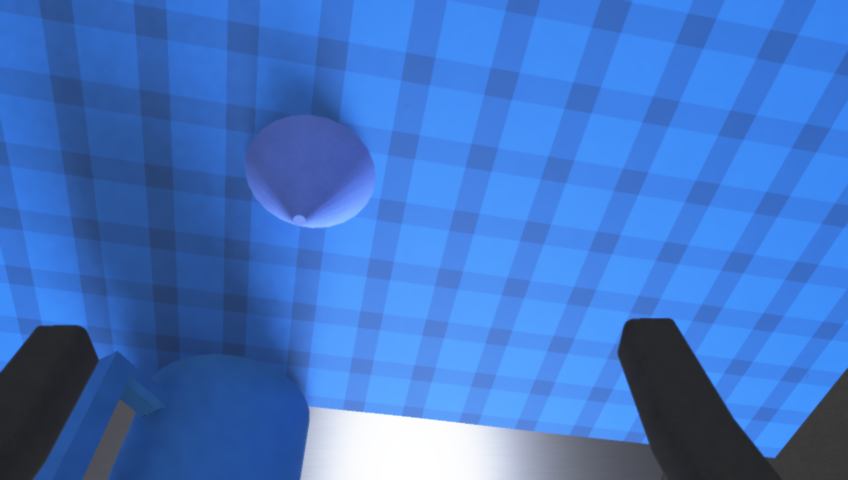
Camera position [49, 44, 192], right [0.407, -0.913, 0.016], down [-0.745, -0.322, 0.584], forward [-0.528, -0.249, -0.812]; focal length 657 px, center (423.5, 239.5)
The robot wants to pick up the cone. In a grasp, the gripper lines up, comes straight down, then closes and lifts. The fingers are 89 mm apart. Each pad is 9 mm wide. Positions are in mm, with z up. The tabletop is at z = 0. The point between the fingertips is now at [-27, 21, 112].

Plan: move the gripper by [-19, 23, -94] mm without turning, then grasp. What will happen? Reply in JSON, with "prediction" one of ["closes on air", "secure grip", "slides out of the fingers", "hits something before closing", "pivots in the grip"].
{"prediction": "closes on air"}
